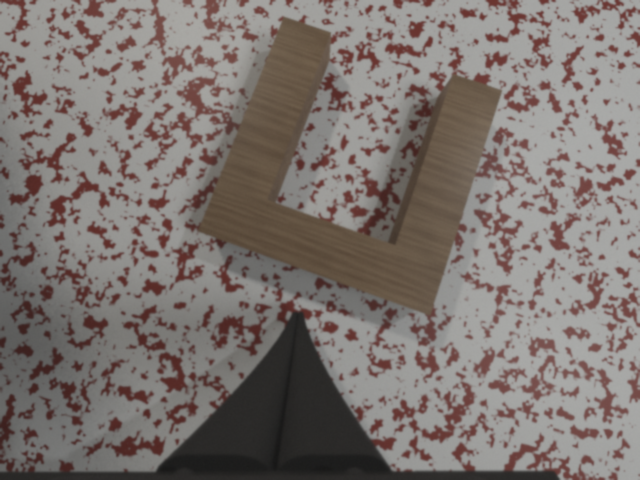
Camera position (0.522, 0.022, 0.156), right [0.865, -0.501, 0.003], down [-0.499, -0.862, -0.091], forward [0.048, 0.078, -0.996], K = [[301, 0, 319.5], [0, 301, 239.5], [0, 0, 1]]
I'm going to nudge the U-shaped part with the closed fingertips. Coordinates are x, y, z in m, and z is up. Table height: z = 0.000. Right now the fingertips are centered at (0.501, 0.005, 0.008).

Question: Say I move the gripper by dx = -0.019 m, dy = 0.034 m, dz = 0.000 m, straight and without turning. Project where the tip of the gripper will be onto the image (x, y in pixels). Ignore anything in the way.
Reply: (230, 278)

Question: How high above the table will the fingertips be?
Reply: 0.008 m

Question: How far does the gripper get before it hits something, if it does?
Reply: All the way
